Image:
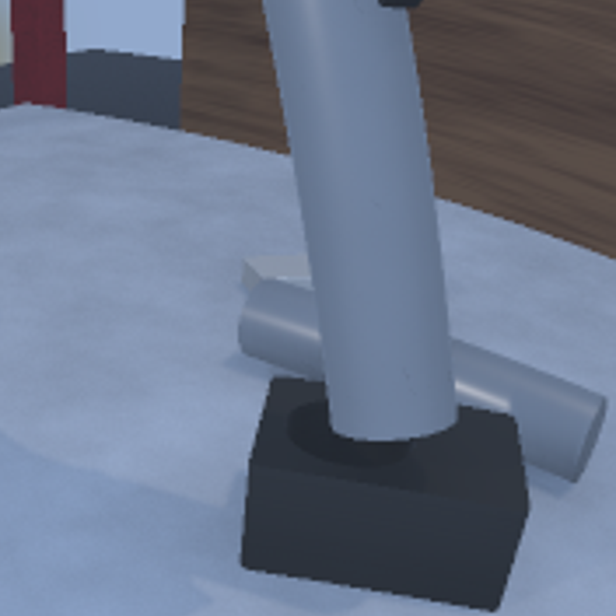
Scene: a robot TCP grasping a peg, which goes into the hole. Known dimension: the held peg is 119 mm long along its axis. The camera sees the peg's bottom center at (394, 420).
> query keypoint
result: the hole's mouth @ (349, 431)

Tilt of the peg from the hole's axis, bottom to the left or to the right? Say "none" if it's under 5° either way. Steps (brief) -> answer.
Bottom at (394, 420)
50 mm back along its center line: (366, 199)
If it were straight, that would be at (429, 210)
The difference has a component of 63.5 px to the left
At about 4.89 px/mm, that's 63.5 / 4.89 = 13.0 mm
Its back end leans asin(13.0 / 50) = 15° that way, so its bottom points to the right
Answer: Right
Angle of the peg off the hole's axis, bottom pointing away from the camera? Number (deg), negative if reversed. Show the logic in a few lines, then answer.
If it were straight, the peg would be seen about 62° from end-on
It's seen about 73° from end-on
Its back end leans 73 - 62 = 11° further from the camera, so its bottom points nearer to the camera
Answer: -11
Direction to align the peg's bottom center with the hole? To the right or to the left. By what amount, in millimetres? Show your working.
Bottom at (394, 420), hole at (349, 431)
Gap along the axis ≈ 14.1 mm
Pushed straight in, it lands at (384, 471)
Its miss has a component of 41.2 px to the right
Scale that way ≈ 4.17 px/mm
Offset = 41.2 / 4.17 = 9.9 mm
Answer: 9.9 mm left
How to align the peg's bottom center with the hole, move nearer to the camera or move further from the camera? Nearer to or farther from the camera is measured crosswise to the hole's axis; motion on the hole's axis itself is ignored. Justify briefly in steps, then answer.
Bottom at (394, 420), hole at (349, 431)
Gap along the axis ≈ 14.1 mm
Pushed straight in, it lands at (384, 471)
Its miss has a component of 33.0 px nearer to the camera
Scale that way ≈ 2.09 px/mm
Offset = 33.0 / 2.09 = 15.8 mm
Answer: Further
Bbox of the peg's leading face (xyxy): [331, 401, 457, 440]
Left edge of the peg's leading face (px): (332, 424)
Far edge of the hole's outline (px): (355, 401)
